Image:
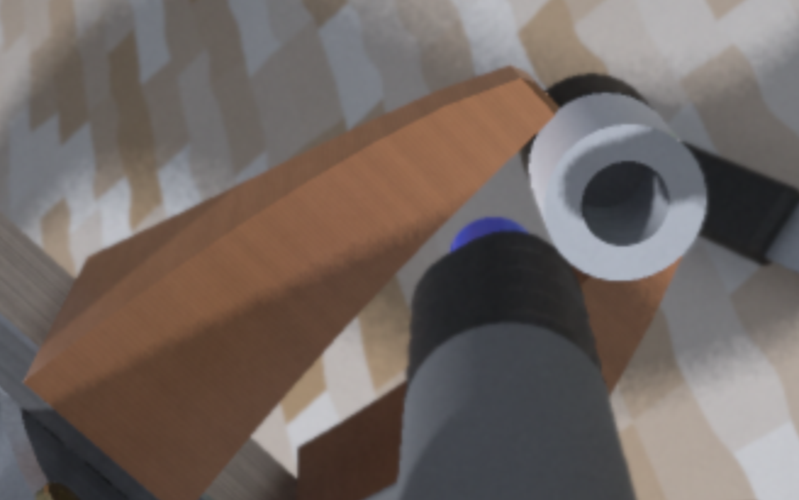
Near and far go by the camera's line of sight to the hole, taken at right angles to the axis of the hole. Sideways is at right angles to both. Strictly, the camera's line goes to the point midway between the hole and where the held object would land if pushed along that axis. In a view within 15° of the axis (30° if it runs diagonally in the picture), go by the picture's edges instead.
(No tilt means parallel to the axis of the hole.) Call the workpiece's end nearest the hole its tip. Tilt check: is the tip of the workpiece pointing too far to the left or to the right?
right
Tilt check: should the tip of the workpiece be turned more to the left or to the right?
left
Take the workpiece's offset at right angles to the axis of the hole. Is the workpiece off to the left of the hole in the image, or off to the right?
It's off to the left.
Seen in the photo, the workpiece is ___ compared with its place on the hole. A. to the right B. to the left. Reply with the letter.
B
